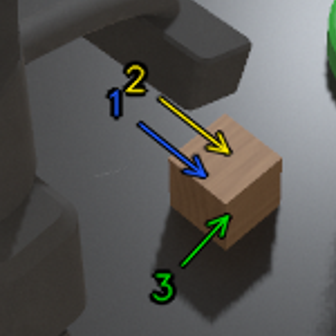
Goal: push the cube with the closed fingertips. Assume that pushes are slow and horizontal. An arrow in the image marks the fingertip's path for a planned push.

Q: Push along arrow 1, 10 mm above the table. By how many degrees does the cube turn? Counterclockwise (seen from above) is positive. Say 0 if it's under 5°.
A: 0
